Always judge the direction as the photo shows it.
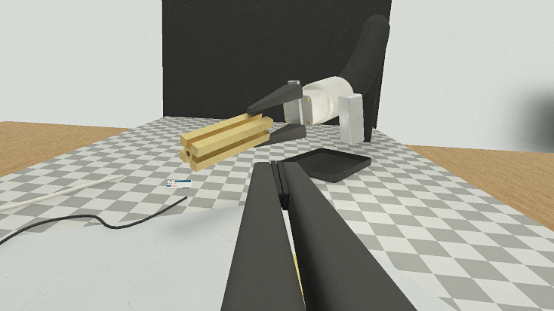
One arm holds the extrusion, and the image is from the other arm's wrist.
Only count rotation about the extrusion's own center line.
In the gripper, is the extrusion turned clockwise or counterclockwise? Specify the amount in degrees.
Clockwise, 23°
